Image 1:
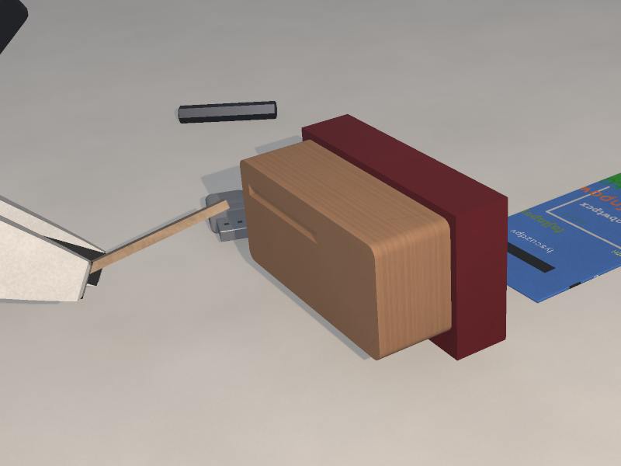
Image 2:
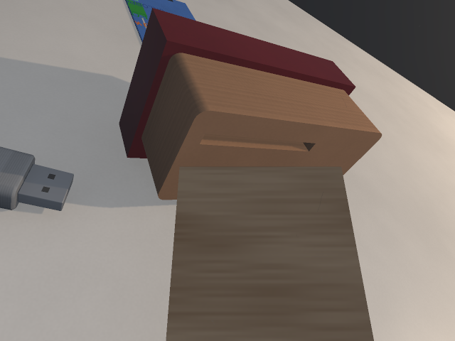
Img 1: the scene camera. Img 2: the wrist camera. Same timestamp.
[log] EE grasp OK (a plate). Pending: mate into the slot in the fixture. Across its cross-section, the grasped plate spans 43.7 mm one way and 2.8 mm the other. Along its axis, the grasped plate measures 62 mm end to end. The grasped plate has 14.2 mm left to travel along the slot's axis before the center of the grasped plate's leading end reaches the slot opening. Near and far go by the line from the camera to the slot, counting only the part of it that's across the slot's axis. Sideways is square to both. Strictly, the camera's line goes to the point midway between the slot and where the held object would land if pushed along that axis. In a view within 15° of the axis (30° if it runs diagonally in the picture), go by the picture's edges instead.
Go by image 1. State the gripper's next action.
Tilt the plate's rear end 7° up in the image and 20° closer to the camera, pivoting on its leading end. Twist it 28° clockwise, as seen from its rear end. Shift the plate 0.86 cm down in the image and 0.79 cm closer to the camera. Then slide it straight in.
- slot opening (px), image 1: (281, 212)
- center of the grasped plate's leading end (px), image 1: (226, 203)
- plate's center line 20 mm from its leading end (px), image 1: (171, 229)
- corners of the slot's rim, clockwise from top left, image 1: (248, 184), (316, 232), (317, 244), (249, 194)
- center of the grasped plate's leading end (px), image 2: (260, 168)
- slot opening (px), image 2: (263, 143)
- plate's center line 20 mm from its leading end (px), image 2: (263, 240)
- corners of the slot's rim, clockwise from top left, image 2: (205, 133), (315, 143), (308, 151), (199, 144)
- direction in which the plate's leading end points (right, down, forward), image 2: [0.00, -0.88, 0.47]
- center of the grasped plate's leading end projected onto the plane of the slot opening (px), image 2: (241, 132)
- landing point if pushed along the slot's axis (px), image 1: (264, 190)
